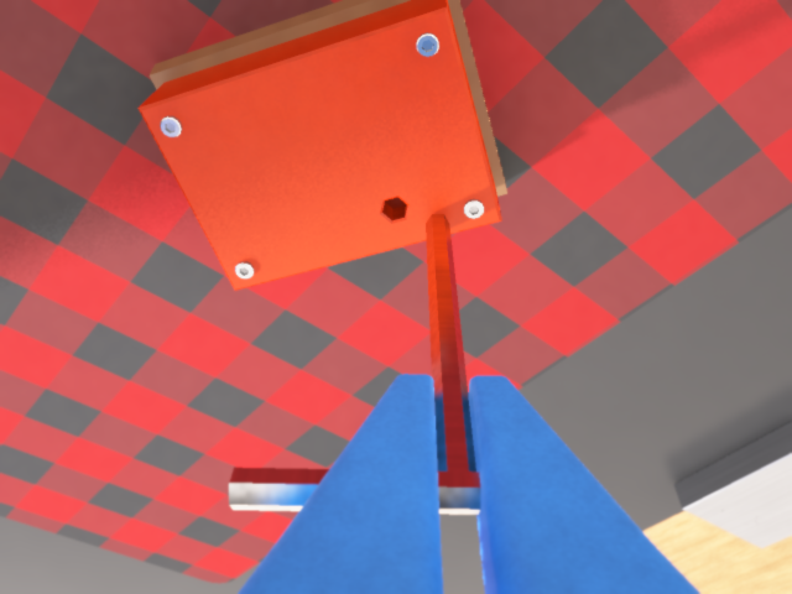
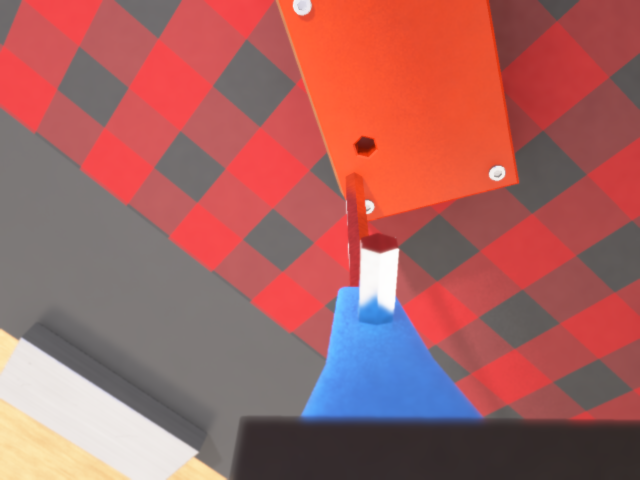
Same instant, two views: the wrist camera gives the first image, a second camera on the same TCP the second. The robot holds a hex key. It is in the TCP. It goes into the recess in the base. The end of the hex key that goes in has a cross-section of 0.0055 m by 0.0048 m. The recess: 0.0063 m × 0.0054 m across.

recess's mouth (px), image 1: [395, 210]
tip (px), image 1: [437, 222]
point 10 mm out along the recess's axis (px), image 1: [393, 230]
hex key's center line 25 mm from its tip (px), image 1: [441, 275]
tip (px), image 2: [353, 180]
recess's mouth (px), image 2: [365, 147]
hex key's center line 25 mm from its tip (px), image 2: [357, 222]
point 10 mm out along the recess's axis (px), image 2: [365, 161]
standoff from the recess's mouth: 0 mm
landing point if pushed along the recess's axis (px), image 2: [353, 180]
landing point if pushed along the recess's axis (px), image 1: [437, 222]
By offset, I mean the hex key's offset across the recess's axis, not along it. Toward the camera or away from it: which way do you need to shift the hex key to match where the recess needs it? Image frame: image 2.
Toward
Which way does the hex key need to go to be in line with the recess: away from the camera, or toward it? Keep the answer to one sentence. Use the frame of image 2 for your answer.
It needs to go toward the camera.
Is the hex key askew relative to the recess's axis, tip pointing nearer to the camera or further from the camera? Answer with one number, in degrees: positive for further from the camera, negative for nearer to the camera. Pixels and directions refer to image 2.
-1
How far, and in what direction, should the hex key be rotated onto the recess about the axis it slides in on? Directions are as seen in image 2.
18 degrees counterclockwise
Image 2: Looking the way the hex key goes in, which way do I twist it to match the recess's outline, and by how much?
Counterclockwise, 18°
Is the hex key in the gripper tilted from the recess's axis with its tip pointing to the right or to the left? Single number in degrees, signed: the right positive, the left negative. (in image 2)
-3
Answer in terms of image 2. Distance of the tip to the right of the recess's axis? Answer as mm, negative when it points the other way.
-3
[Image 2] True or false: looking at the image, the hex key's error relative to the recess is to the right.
False
